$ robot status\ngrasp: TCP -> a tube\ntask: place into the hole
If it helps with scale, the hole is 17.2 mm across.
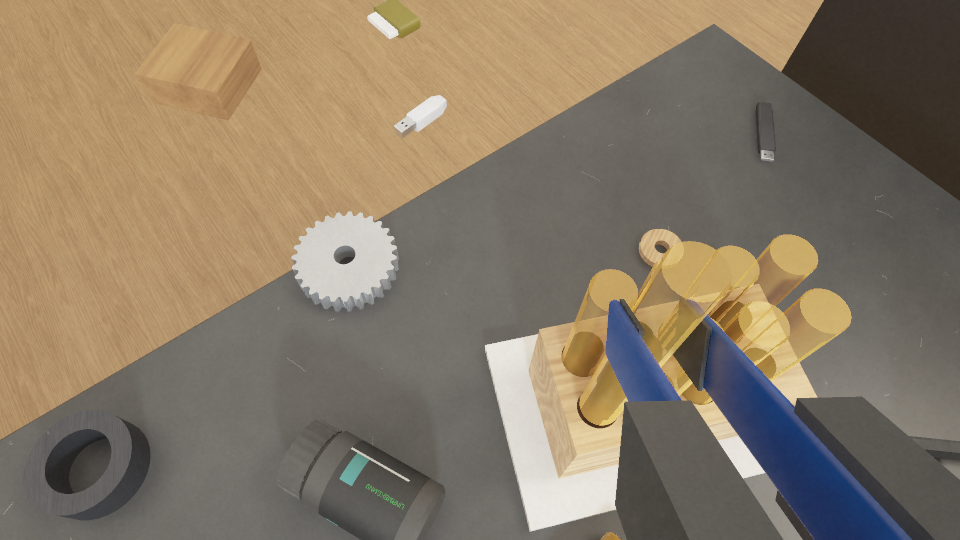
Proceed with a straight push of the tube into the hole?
Yes. It's lined up and straight, so guide it straight in.

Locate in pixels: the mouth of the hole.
(597, 407)

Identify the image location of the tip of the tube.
(599, 405)

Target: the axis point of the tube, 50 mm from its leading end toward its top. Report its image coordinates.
(629, 364)

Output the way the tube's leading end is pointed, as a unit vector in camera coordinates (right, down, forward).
[-0.02, 0.48, 0.88]

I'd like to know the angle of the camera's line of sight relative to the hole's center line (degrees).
20°

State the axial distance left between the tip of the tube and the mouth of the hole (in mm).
2.0 mm

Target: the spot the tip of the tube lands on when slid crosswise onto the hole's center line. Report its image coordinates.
(598, 405)

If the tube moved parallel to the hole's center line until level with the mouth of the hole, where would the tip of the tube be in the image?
(598, 407)

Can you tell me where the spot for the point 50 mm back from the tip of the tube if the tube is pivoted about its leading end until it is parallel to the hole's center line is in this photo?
(628, 363)
